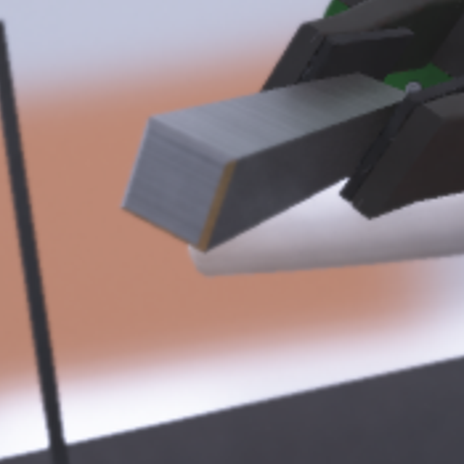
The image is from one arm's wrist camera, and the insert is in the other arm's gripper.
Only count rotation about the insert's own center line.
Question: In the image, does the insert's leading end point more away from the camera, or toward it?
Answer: Toward

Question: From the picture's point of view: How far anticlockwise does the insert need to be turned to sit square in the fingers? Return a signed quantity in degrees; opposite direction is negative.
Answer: -13

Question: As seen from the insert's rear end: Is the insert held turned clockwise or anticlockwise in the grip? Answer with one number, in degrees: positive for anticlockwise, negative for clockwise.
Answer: -13

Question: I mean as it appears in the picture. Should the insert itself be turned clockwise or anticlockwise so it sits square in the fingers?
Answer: Clockwise

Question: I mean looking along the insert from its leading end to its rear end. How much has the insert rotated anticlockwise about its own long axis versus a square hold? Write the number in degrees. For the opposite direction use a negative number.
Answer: 13
